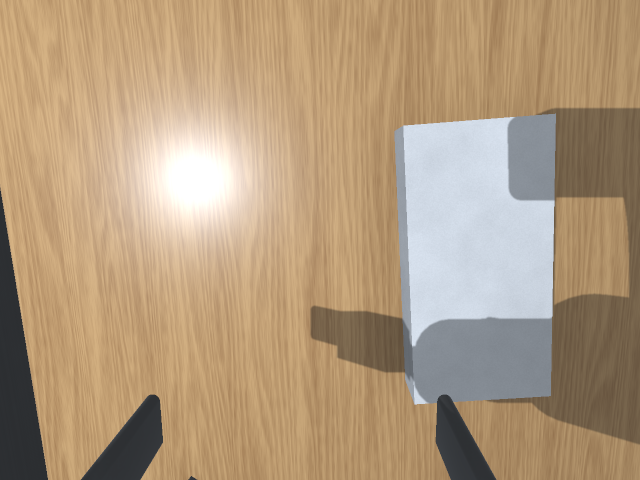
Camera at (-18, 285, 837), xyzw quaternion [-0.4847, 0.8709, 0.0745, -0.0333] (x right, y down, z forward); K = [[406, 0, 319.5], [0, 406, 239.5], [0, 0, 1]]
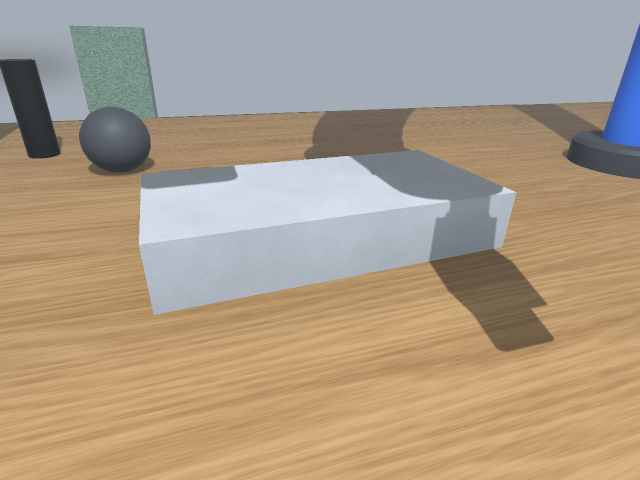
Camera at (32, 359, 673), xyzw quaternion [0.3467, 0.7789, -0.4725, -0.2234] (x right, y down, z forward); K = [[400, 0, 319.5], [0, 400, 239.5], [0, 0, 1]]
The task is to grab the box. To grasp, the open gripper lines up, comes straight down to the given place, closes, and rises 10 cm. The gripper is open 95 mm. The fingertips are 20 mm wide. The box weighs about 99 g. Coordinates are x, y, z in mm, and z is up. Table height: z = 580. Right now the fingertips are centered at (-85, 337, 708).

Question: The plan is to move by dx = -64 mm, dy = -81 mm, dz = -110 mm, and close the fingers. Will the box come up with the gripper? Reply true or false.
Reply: true

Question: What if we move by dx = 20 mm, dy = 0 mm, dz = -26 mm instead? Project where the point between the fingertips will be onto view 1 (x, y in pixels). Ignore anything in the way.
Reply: (275, 341)

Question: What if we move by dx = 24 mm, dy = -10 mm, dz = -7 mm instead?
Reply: (286, 342)

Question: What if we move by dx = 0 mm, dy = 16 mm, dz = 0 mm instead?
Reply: (259, 441)
